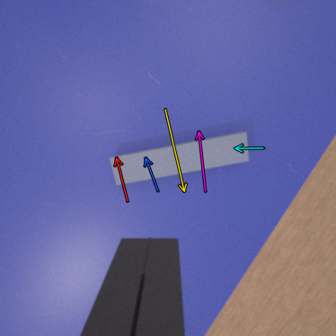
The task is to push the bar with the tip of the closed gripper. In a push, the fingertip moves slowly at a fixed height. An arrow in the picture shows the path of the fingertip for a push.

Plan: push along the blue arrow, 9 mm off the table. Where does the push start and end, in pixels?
From (158, 191) to (145, 158)

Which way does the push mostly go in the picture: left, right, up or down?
up

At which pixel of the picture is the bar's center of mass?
(179, 158)

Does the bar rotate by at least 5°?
Yes.
